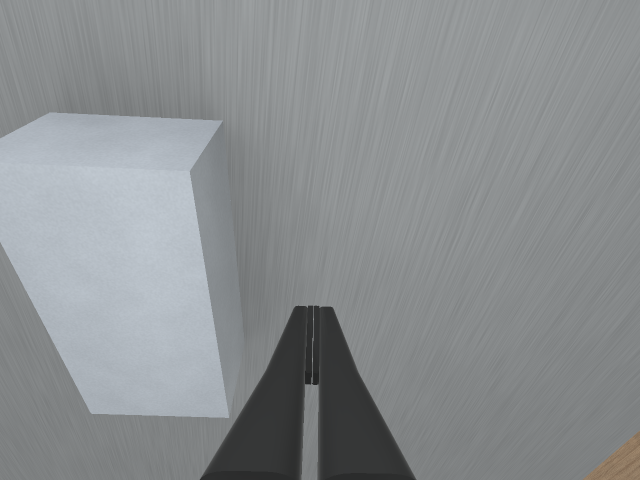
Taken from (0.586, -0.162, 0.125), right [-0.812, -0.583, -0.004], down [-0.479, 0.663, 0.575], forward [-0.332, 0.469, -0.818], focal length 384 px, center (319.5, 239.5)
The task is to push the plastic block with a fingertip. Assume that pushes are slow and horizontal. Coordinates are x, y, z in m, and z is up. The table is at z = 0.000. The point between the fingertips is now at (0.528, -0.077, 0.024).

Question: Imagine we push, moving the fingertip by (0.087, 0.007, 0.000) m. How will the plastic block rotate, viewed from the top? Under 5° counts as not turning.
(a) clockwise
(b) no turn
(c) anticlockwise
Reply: c

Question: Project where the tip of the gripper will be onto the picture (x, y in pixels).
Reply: (67, 206)

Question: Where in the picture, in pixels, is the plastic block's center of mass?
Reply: (149, 282)
